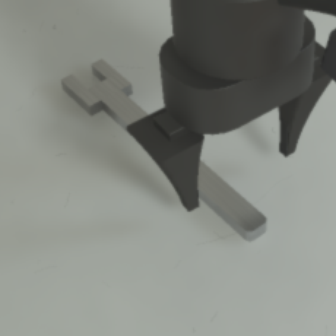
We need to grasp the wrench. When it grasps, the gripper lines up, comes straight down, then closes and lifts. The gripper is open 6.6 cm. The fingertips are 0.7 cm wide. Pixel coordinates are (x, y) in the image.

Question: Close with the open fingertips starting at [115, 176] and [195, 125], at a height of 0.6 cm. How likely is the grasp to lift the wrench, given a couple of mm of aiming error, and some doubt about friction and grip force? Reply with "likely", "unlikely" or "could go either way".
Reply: could go either way
